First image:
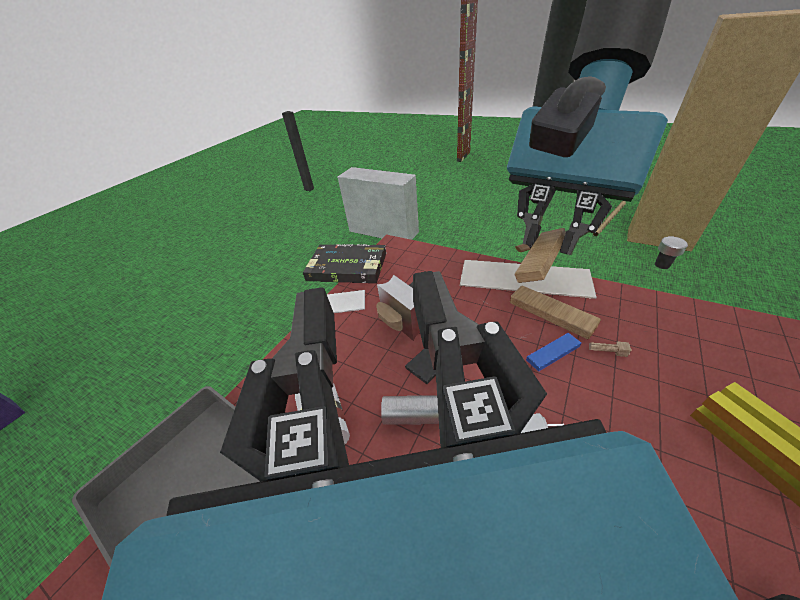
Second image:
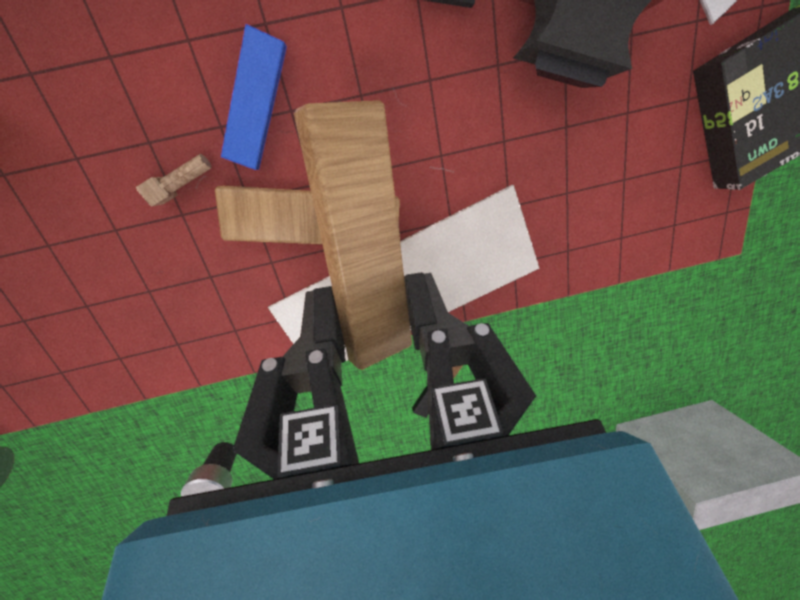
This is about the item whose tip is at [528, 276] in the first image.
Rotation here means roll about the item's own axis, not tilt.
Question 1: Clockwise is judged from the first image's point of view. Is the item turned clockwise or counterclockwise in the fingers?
counterclockwise

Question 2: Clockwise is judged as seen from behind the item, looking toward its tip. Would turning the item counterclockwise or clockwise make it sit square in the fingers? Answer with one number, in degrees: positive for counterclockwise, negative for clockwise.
28

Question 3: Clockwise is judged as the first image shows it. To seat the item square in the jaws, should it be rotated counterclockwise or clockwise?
clockwise

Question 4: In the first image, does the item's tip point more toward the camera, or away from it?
toward

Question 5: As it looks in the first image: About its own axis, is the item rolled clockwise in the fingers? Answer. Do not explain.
no
